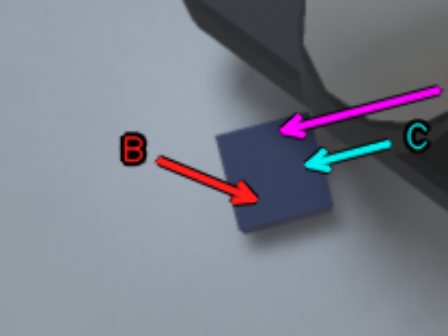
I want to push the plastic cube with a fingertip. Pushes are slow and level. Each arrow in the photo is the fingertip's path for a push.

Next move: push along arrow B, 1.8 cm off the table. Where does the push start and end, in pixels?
From [160, 160] to [253, 199]

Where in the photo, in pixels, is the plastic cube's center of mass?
[275, 175]

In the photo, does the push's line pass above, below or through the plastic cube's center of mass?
Below it

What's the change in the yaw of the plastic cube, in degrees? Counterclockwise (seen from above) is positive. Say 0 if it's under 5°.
35
